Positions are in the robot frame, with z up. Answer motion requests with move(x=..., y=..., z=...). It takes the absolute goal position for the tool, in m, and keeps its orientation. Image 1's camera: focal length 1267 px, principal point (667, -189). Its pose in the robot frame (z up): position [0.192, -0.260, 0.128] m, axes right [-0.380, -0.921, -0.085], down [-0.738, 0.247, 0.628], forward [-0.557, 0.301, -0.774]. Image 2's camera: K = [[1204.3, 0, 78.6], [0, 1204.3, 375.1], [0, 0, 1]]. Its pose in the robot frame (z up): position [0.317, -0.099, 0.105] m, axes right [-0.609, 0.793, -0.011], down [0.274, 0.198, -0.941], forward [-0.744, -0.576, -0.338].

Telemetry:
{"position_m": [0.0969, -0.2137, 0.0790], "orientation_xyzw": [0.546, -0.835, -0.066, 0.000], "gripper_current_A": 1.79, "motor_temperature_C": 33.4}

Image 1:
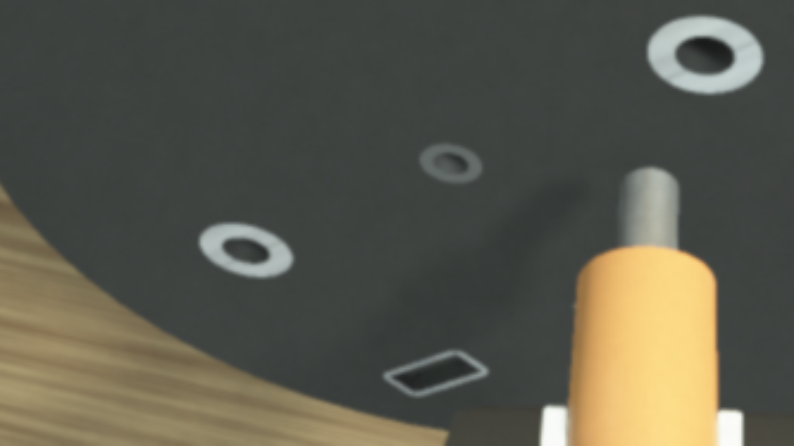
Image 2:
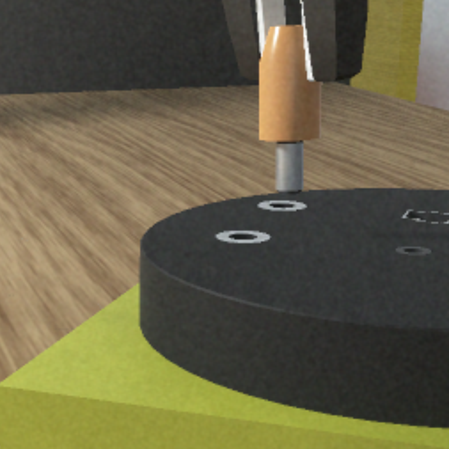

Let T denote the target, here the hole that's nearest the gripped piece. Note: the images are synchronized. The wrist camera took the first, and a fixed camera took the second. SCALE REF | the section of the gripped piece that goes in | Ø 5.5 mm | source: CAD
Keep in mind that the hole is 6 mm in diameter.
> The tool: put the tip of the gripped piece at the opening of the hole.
move(x=0.1024, y=-0.2210, z=0.0700)
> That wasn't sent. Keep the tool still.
move(x=0.0969, y=-0.2137, z=0.0790)
